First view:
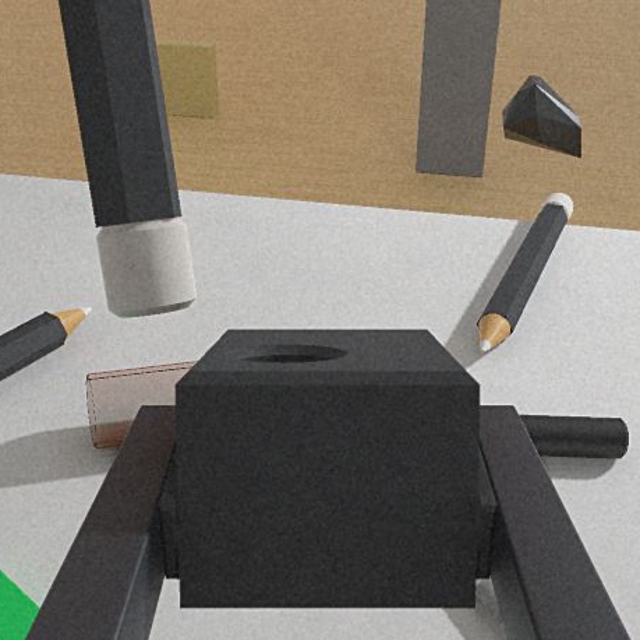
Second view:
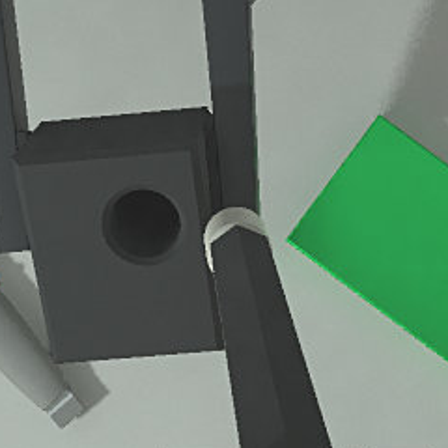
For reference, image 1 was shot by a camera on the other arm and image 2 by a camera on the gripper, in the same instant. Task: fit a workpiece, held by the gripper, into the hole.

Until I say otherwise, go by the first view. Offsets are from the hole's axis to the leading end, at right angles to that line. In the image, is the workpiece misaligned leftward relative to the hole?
Yes

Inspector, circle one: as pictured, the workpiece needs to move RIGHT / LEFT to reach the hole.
Right

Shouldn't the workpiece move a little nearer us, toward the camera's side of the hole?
Yes

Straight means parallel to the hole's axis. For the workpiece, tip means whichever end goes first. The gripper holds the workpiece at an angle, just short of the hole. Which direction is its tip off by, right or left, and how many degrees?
Right, 7 degrees

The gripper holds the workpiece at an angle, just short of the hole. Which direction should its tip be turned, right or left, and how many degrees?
Left, 7 degrees
